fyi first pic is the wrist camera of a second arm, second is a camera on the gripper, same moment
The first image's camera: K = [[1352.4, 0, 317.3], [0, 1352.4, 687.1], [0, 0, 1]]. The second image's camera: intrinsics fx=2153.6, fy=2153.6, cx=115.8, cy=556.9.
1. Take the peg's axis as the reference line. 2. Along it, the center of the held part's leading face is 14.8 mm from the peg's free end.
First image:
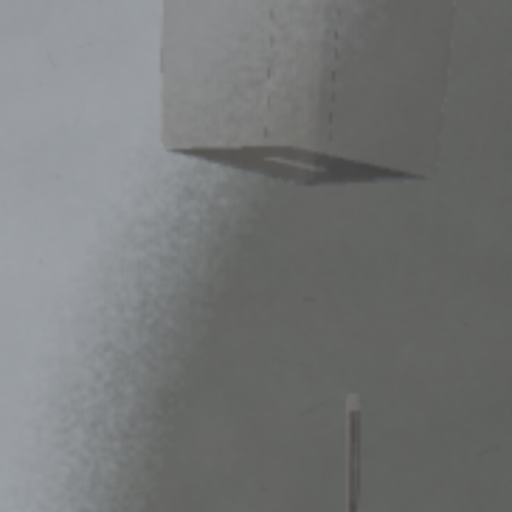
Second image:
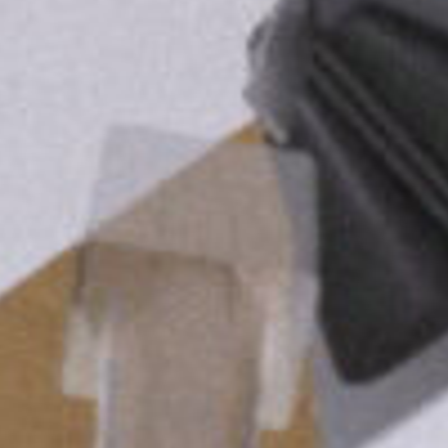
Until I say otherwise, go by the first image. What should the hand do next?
Tilt the held part's back end 4° left and 4° farther from the camera, pivoting on its leading end. Turn it 41° clockwise, as seen from its back end. Shift the held part 4 mm right. Then slide it straight on.
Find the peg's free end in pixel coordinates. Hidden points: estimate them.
[352, 402]
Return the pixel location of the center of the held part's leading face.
[296, 163]
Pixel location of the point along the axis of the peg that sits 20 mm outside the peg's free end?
[354, 71]
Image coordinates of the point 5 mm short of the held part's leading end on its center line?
[301, 76]
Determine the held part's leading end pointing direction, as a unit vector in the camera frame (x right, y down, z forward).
[-0.07, 0.88, 0.47]
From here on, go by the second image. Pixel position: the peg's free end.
[263, 116]
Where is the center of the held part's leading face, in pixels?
[199, 207]
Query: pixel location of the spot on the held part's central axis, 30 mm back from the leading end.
[182, 388]
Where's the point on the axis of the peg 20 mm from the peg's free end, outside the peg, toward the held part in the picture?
[232, 209]
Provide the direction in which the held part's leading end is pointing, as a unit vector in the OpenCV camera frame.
[0.07, -0.50, 0.86]
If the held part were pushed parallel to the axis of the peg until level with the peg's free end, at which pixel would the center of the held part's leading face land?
[224, 139]
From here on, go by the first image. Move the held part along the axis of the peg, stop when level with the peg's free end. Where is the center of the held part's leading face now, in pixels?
[298, 401]
